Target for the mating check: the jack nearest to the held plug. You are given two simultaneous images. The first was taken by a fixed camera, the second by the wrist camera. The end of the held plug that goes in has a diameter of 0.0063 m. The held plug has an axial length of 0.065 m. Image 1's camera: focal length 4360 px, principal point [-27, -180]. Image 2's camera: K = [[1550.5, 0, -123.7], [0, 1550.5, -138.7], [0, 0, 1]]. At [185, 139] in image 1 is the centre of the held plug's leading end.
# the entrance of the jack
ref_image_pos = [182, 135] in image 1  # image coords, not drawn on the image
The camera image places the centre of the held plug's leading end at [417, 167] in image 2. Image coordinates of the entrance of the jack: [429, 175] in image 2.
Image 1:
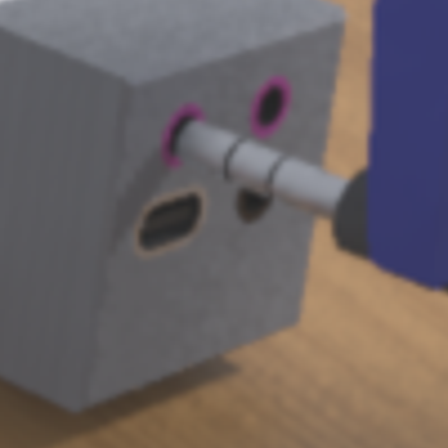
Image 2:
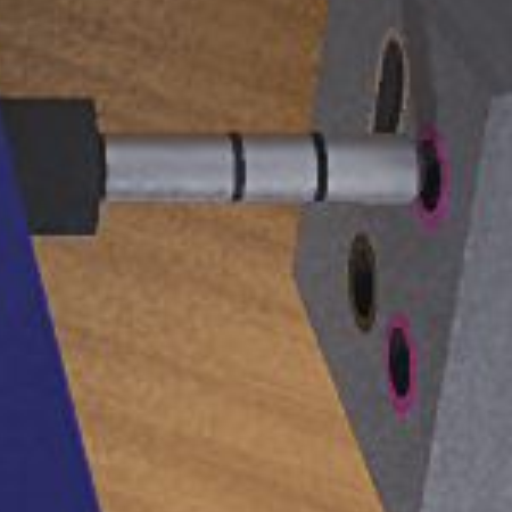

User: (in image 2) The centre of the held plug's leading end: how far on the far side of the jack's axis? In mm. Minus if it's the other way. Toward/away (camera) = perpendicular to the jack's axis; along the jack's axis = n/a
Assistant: 0

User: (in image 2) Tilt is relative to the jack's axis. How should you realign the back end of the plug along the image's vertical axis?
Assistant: Tilt it up

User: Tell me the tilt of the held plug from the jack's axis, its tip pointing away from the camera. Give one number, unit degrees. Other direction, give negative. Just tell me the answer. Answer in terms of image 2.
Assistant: -1
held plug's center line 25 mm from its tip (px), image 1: [329, 197]
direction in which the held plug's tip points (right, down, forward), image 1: [-0.77, -0.28, 0.58]
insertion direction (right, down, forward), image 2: [1.00, 0.03, -0.02]
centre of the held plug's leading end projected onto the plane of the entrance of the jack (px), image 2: [430, 167]
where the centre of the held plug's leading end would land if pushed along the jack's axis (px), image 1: [179, 136]

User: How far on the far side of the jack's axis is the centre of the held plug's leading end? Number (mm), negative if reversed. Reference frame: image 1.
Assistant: -1

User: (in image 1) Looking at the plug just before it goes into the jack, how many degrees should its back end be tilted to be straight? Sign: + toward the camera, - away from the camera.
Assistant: +2°

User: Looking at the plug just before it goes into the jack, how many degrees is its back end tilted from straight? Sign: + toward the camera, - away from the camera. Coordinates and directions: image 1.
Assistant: -2°
